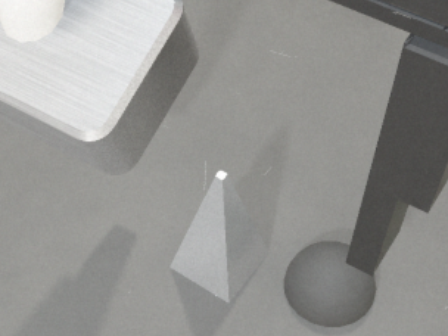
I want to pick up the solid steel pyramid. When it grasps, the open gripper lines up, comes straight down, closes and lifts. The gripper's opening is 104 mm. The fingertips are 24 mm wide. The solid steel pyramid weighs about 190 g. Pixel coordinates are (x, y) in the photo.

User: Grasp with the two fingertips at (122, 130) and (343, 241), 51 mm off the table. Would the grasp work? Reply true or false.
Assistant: true
